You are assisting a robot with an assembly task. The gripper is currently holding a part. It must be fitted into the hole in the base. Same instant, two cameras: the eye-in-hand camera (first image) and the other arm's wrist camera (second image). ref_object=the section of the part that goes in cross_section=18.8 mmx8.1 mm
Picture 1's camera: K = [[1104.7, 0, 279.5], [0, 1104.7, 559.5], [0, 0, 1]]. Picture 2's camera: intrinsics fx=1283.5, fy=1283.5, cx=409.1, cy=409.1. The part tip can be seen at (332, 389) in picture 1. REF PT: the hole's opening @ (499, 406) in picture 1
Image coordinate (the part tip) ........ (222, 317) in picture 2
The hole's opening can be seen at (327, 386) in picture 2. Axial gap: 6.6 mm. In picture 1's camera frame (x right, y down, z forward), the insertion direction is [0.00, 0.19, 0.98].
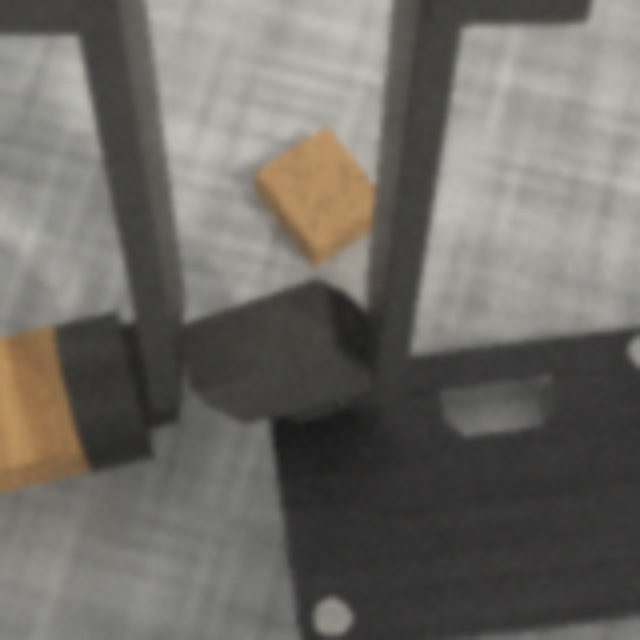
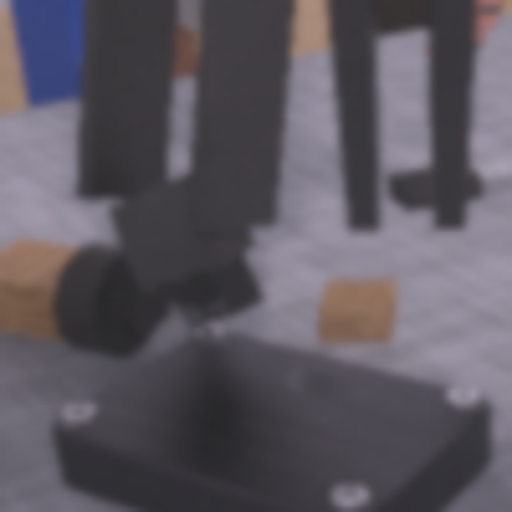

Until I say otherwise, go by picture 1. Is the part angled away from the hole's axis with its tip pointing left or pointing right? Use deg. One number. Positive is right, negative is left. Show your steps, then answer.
Tip at (332, 389)
20 mm back along its center line: (281, 354)
If it were straight, that would be at (338, 343)
The difference has a component of 50.6 px left
At about 6.69 px/mm, that's 50.6 / 6.69 = 7.6 mm
Its back end leans asin(7.6 / 20) = 22° that way, so its tip points right
=> 22
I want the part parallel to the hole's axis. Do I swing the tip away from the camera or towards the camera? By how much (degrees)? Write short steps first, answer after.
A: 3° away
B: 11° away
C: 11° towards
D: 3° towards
Tip at (332, 389)
20 mm back along its center line: (281, 354)
If it were straight, that would be at (338, 343)
The difference has a component of 24.5 px towards the camera
At about 6.39 px/mm, that's 24.5 / 6.39 = 3.8 mm
Its back end leans asin(3.8 / 20) = 11° that way, so its tip points away from the camera
=> C
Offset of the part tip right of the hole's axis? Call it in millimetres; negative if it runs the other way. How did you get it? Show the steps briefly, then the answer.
Tip at (332, 389), hole at (499, 406)
Gap along the axis ≈ 6.6 mm
Pushed straight in, it lands at (331, 402)
Its miss has a component of 160.1 px left
Scale that way ≈ 5.85 px/mm
Offset = 160.1 / 5.85 = 27.4 mm
=> -27.4
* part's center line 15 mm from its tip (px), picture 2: (190, 249)
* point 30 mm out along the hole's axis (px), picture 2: (317, 240)
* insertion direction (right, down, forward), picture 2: [0.03, 0.87, 0.49]
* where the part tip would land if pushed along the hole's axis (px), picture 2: (225, 346)
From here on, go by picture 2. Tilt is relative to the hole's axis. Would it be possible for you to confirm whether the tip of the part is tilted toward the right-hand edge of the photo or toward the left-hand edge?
It is tilted toward the right-hand edge.
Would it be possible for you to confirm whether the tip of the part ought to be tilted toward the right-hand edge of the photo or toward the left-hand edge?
It ought to be tilted toward the left-hand edge.
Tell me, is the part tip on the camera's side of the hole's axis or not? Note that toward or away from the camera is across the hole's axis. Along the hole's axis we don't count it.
no
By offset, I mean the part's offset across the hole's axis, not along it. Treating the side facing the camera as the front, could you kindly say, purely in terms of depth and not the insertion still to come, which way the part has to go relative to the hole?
Toward the front
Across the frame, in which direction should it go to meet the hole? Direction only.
right
